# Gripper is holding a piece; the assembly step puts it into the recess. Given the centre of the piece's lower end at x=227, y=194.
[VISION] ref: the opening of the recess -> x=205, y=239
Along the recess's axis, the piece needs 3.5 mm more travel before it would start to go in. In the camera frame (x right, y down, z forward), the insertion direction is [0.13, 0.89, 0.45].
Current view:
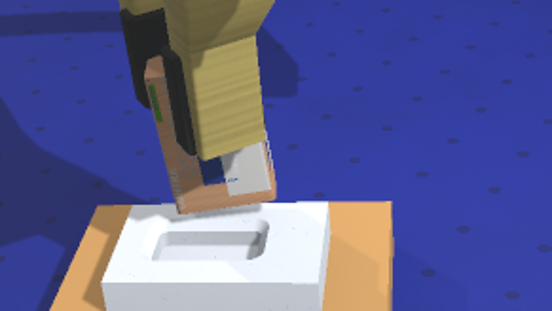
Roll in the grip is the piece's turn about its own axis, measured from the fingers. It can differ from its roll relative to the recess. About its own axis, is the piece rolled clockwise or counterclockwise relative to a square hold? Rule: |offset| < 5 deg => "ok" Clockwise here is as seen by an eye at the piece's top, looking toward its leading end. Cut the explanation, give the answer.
Clockwise
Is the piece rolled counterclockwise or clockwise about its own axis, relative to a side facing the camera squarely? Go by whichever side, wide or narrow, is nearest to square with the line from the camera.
Clockwise
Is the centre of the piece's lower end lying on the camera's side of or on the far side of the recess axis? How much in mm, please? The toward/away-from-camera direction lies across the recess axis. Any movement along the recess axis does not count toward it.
Far side, 10 mm
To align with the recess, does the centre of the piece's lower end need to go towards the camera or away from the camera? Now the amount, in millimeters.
Towards, 10 mm
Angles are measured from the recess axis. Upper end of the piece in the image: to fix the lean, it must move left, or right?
right
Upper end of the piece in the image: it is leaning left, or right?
left
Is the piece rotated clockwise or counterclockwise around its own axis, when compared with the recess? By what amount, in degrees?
Counterclockwise, 7 deg
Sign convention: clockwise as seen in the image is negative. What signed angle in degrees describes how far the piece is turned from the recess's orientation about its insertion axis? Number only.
7
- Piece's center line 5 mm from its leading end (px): x=222, y=173
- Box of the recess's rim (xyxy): [148, 223, 260, 255]
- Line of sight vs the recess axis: 57 deg
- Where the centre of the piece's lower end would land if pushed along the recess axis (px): x=228, y=209
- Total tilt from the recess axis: 5 deg
